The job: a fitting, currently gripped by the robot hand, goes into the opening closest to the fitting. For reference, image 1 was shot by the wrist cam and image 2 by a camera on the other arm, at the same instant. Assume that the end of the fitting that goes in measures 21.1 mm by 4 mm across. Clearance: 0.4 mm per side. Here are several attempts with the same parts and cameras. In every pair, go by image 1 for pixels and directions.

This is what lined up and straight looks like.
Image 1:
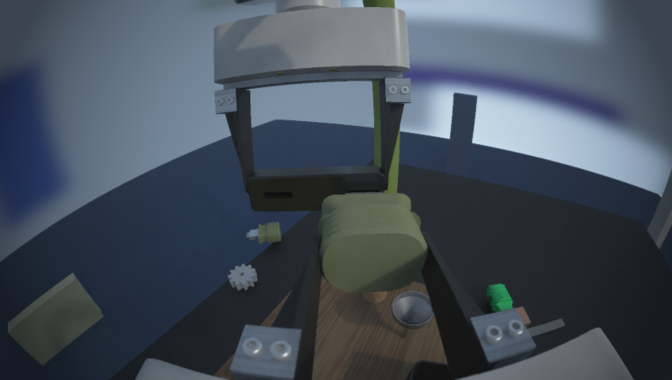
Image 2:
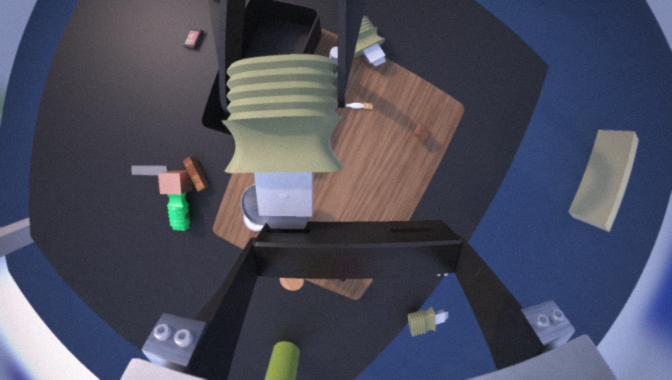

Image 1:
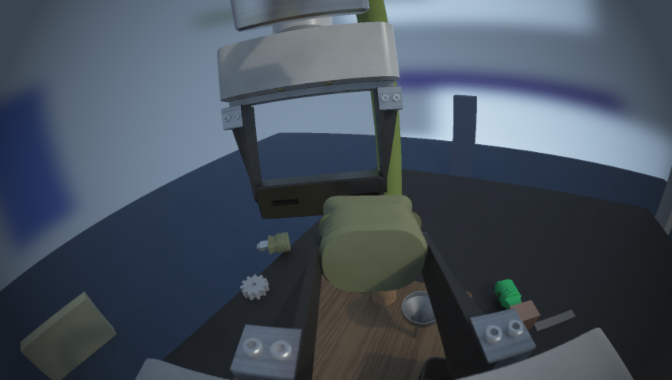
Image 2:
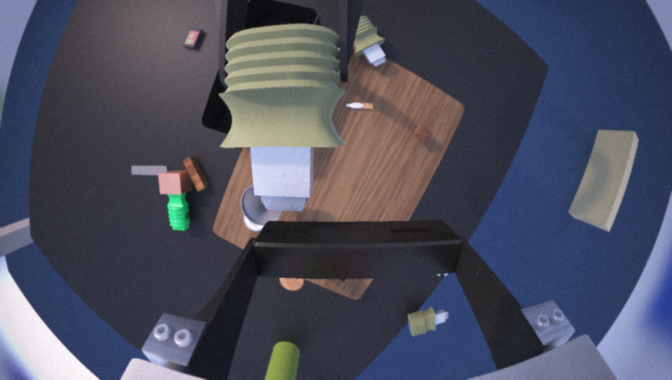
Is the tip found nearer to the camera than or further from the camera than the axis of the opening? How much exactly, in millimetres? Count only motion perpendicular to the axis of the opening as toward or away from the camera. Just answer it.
4 mm nearer
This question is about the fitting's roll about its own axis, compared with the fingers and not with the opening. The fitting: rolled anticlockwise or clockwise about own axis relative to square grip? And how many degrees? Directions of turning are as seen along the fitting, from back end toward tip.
0.0 degrees
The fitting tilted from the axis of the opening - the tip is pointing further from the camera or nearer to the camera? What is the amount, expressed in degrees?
0.8 degrees further

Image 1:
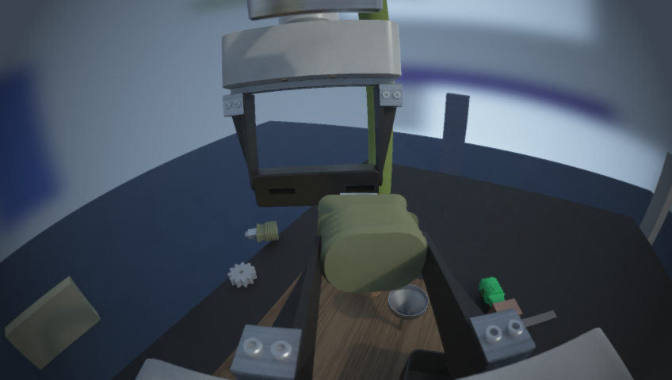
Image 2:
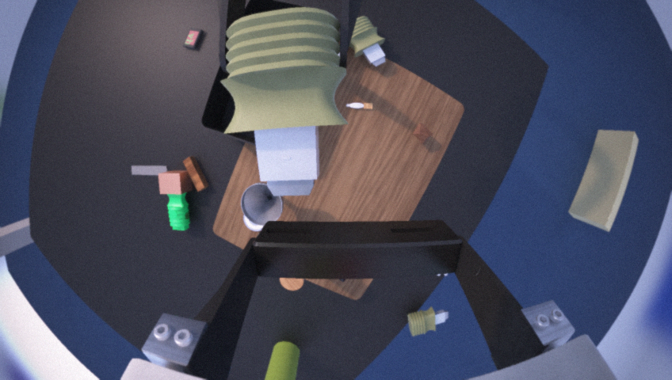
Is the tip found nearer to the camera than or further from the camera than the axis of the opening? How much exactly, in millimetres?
4 mm nearer
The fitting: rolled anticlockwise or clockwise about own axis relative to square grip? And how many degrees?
2.8 degrees clockwise
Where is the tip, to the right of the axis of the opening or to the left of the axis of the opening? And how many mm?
3 mm left

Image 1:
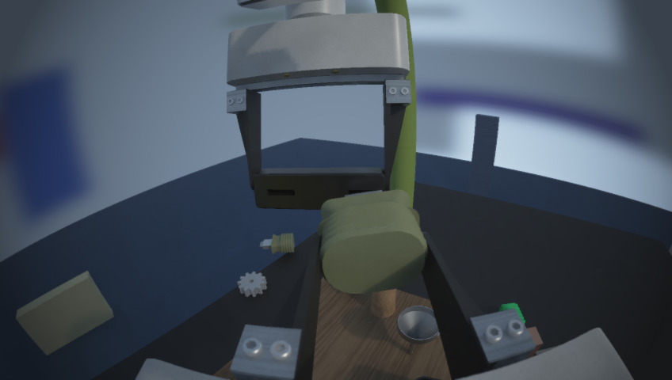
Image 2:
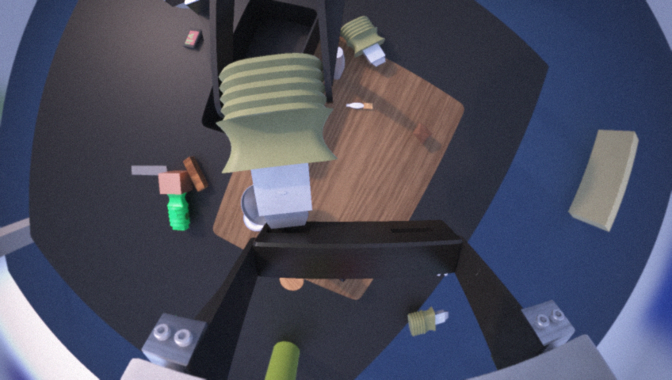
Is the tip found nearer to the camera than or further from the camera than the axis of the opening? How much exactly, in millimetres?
0 mm
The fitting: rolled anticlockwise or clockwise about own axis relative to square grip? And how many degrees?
7.4 degrees anticlockwise
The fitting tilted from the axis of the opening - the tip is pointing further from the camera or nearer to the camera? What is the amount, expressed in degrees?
4.5 degrees nearer
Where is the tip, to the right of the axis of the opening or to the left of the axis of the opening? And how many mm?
0 mm

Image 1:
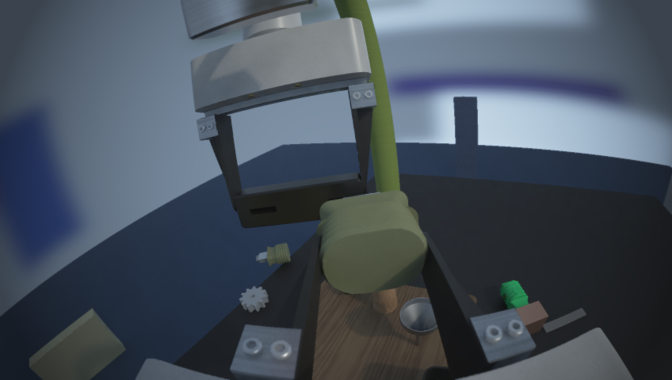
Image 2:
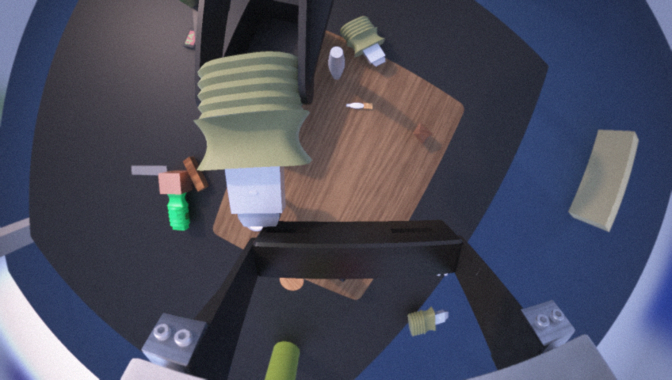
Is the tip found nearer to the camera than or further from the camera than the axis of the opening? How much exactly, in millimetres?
3 mm nearer
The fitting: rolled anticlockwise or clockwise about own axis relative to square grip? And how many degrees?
7.6 degrees anticlockwise
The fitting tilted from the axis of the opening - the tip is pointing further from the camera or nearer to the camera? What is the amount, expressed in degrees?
2.2 degrees nearer
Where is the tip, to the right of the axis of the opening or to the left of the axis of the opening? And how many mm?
13 mm right
